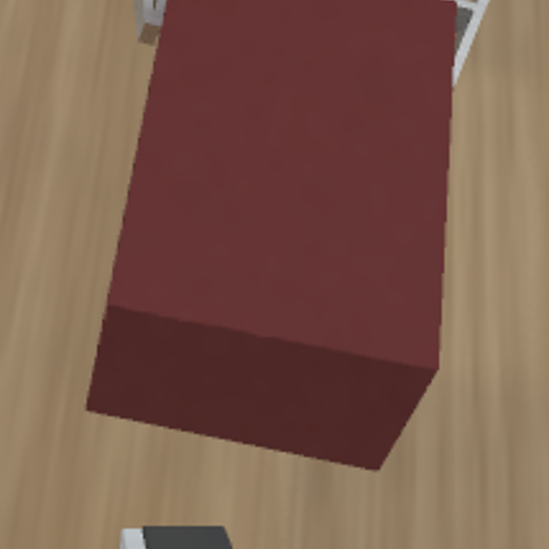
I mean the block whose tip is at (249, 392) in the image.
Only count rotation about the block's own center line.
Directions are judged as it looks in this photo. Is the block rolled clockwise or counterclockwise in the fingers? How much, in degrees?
Counterclockwise, 7°

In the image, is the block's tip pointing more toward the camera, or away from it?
Toward

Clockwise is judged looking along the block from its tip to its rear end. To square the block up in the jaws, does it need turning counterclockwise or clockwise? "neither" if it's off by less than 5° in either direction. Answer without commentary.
Clockwise

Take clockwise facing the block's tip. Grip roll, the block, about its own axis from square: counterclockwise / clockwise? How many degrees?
Counterclockwise, 7°
